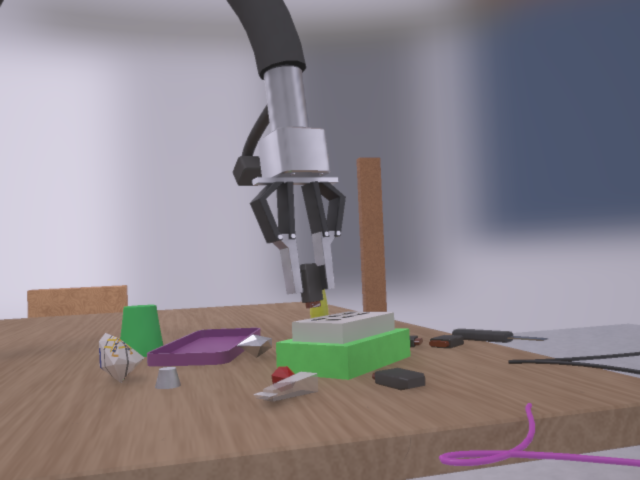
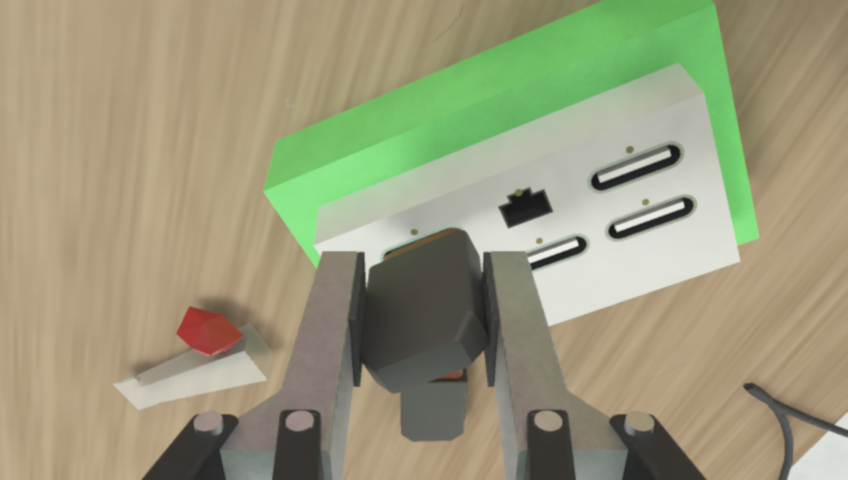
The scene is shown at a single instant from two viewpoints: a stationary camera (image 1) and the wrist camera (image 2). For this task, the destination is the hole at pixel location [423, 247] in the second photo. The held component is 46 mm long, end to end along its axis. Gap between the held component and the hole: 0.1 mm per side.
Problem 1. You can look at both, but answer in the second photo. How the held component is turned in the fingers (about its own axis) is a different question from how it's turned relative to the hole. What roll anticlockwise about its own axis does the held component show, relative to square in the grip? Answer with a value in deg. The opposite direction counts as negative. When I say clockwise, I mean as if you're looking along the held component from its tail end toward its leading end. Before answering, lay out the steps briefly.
Across its leading end, its midline runs from [384, 267] to [465, 233]
Square in the fingers, that would run from [378, 250] to [469, 250]
So it's rolled about 26° anticlockwise
Answer: 26
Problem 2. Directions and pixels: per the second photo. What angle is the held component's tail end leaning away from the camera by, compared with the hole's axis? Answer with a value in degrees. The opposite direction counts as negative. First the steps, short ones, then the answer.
Leading end at [424, 250]
30 mm back along its center line: [424, 321]
If it were straight, that would be at [430, 330]
The difference has a component of 9.1 px nearer to the camera
At about 3.2 px/mm, that's 9.1 / 3.2 = 2.8 mm
Its tail end leans asin(2.8 / 30) = 5° that way, so its leading end points further from the camera
Answer: -5
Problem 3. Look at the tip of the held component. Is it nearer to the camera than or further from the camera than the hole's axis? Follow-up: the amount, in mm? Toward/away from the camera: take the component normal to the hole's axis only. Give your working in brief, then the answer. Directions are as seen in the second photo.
The second photo: leading end at [424, 250], hole at [423, 247]
The first photo: leading end at [313, 307], hole at [318, 319]
Let g be the gap along the axis, d the offset away from the second photo's camera, and s the offset to the right in the second photo
s ≈ 0.2 mm
In the second photo it looks 0.7 mm out along the axis: 0.61 g + 0.79 d = 0.7
In the first photo it looks 12.4 mm out along the axis: 0.99 g - 0.08 d + 0.06 s = 12.4
Solving: g = 11.8 mm, d = -8.3 mm
Answer: 8.3 mm nearer
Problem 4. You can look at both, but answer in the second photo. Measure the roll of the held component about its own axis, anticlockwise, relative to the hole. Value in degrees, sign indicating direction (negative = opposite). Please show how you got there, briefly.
Across its leading end, its midline runs from [384, 267] to [465, 233]
Matched to the hole, that would run from [383, 265] to [465, 234]
So it's rolled about 2° anticlockwise
Answer: 2
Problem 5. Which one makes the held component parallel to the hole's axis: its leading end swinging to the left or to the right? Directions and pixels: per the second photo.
left
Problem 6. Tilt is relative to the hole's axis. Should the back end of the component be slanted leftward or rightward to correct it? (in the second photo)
It should be slanted rightward.
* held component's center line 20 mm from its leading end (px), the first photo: [311, 288]
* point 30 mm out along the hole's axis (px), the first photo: [317, 290]
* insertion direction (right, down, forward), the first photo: [0.04, 1.00, -0.03]
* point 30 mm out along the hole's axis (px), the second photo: [428, 320]
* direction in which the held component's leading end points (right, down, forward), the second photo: [0.00, -0.52, 0.85]
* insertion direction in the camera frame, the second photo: [-0.05, -0.60, 0.80]
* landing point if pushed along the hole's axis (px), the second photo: [422, 224]
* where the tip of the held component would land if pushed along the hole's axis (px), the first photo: [314, 318]
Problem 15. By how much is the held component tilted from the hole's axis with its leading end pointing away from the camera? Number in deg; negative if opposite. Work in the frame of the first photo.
-3
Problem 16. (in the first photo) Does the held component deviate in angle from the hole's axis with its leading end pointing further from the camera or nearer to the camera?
nearer
